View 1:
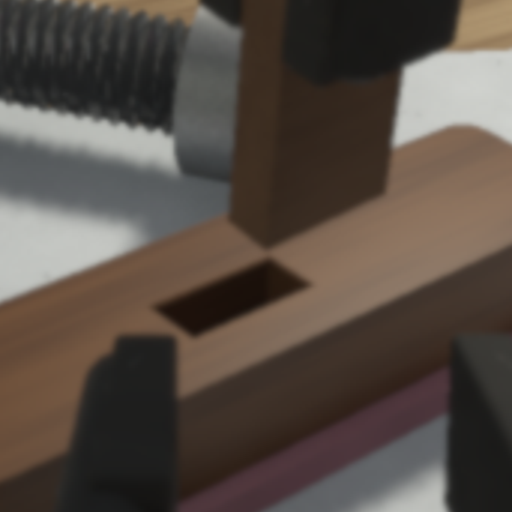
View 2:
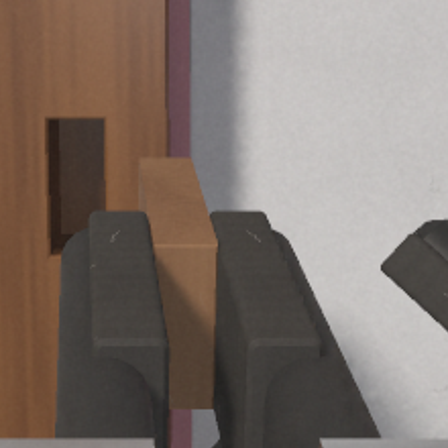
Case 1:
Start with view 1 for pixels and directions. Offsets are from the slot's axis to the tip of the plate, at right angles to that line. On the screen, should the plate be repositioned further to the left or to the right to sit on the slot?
It should be repositioned further to the left.
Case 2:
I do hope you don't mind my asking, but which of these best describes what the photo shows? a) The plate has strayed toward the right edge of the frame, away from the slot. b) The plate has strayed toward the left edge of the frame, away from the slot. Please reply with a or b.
a
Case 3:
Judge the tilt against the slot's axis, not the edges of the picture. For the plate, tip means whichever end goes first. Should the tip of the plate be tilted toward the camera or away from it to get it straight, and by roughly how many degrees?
Toward the camera, 7°
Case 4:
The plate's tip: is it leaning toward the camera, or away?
away
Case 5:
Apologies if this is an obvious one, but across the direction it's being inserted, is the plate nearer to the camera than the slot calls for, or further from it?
nearer
